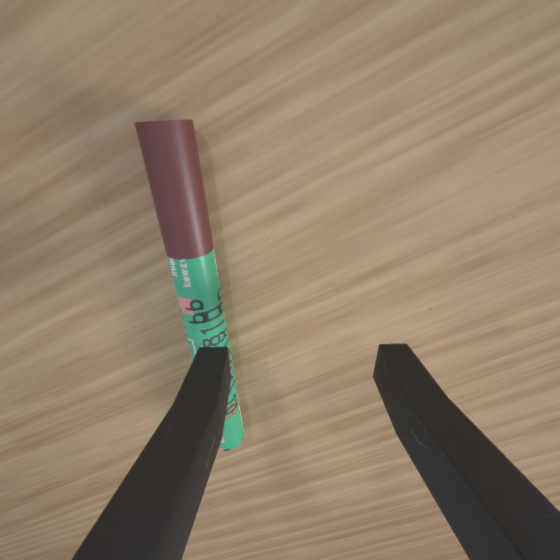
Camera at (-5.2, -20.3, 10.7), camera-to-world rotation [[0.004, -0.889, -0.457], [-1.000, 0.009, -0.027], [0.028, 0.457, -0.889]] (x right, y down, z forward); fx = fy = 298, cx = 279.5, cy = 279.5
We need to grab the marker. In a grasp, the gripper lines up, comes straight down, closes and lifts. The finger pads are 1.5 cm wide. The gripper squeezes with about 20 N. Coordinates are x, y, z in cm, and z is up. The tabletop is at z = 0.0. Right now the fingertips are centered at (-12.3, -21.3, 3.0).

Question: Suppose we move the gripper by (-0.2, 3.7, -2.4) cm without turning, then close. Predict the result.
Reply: It's held firmly, and lifts cleanly.

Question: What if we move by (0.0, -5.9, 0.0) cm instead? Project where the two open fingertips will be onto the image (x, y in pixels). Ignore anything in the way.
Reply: (403, 361) and (545, 358)

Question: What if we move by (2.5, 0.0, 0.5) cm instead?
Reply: (221, 309) and (393, 306)

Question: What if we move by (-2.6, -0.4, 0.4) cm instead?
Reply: (245, 426) and (379, 423)
